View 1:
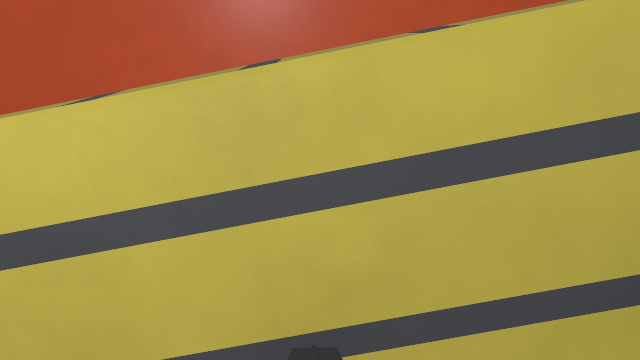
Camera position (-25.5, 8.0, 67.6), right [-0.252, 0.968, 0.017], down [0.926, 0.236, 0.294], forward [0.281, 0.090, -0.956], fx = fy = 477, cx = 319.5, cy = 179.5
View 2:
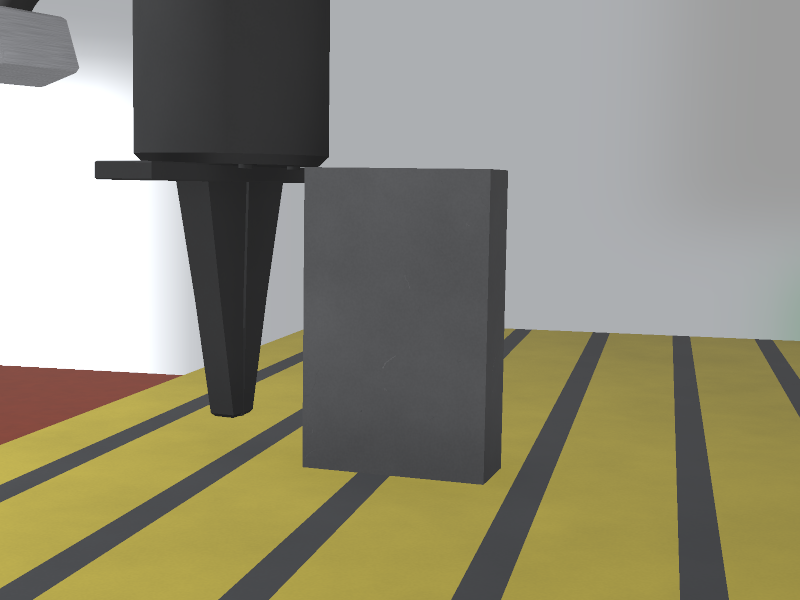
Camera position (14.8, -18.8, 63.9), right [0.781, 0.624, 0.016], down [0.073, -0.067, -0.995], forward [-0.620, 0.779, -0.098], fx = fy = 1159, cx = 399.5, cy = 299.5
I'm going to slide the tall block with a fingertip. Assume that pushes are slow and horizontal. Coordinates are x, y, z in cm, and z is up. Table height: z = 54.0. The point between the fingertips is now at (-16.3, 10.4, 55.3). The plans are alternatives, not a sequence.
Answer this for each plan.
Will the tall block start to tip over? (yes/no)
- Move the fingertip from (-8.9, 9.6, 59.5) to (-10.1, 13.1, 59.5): yes
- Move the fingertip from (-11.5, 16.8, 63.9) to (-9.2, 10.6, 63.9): yes
